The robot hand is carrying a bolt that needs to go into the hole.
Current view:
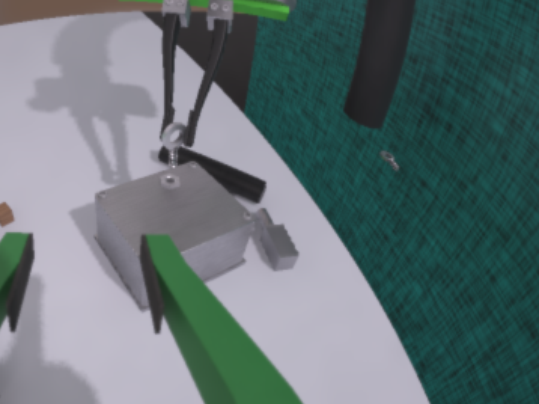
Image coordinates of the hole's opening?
(170, 180)
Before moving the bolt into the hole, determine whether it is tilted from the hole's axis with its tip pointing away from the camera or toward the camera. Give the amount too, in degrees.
away, 1.9°
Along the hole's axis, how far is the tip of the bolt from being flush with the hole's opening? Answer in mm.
9.2 mm
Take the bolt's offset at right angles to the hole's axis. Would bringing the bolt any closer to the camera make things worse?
No
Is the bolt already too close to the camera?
No
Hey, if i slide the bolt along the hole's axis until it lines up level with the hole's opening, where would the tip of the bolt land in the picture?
(171, 175)
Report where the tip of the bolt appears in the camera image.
(172, 165)
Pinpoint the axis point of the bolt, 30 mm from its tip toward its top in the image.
(175, 130)
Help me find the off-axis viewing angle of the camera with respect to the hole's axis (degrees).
52.4°
